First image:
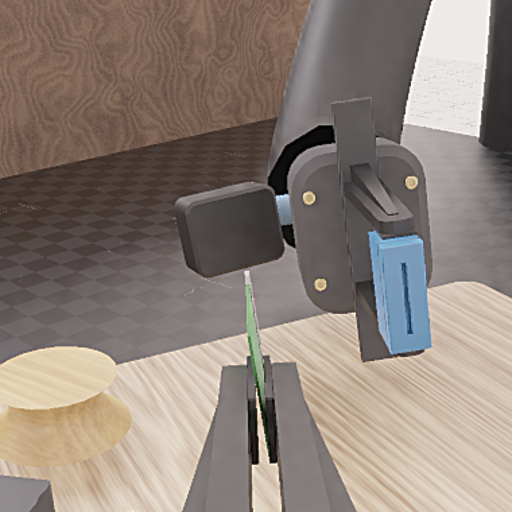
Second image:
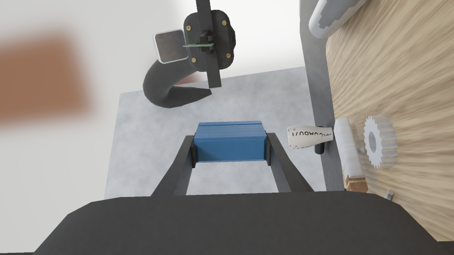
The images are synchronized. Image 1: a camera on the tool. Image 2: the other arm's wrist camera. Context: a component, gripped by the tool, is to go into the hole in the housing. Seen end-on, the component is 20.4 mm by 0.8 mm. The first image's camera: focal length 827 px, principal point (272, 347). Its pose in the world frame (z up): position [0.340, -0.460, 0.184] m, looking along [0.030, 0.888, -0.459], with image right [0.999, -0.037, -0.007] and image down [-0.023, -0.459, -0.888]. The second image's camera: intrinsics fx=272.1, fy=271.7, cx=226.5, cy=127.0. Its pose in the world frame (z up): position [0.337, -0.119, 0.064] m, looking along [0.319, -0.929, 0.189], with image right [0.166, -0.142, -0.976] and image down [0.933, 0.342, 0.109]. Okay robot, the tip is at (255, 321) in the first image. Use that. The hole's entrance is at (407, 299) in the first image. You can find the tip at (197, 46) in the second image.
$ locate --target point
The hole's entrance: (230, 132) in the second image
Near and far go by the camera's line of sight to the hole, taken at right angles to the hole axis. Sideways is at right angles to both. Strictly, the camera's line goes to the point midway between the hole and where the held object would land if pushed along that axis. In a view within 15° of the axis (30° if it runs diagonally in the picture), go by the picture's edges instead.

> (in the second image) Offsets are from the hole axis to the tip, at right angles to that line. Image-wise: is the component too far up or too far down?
Too far up

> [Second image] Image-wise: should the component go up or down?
Down

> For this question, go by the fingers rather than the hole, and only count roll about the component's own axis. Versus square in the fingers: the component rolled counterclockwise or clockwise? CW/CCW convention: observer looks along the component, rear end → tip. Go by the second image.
counterclockwise

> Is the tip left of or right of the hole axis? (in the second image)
left

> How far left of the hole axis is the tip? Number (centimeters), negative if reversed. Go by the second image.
2.29

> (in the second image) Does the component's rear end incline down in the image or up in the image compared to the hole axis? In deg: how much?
0.0 degrees

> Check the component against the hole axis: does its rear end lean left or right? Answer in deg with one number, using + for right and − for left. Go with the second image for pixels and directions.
0.0
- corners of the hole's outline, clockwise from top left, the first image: (401, 263), (405, 263), (412, 334), (408, 334)
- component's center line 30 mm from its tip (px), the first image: (258, 377)
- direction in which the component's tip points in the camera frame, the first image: [-0.04, -0.33, 0.94]
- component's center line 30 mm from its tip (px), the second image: (200, 44)
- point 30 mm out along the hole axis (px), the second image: (229, 115)
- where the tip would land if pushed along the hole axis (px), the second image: (181, 51)
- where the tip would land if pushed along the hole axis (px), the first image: (251, 246)
